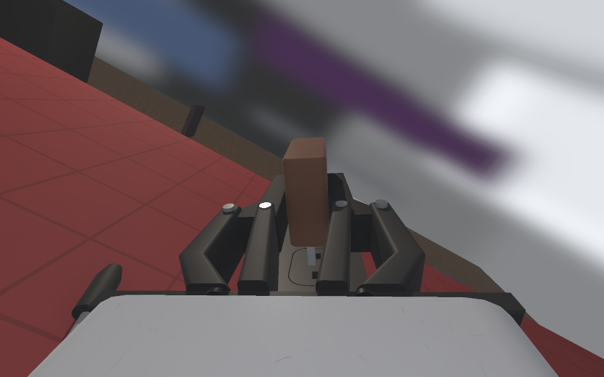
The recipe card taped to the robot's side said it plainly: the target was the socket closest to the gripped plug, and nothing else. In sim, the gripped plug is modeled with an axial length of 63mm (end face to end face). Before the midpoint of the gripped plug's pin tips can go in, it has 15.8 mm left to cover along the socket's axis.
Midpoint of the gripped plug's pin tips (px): [312, 250]
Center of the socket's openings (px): [316, 265]
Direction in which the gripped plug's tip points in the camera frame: [0.07, 0.92, 0.39]
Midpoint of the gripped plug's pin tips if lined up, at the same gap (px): [316, 243]
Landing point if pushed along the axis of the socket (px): [312, 273]
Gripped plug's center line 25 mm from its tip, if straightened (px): [312, 211]
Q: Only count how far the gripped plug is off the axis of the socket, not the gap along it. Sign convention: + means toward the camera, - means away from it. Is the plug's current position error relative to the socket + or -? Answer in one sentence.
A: The error is +.
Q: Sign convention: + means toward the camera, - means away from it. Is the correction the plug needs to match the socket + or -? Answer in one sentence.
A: The correction is -.
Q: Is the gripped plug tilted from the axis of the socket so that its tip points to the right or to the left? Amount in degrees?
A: 3° right
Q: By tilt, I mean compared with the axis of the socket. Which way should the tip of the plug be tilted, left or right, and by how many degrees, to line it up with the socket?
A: Left, 3 degrees
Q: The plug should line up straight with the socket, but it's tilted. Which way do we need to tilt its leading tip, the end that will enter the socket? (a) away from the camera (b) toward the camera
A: b
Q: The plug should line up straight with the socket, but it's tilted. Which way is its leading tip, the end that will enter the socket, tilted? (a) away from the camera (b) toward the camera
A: a
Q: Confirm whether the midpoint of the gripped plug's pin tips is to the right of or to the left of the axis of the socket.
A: Left
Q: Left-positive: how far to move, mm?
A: -2.5 mm
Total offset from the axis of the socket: 9.5 mm
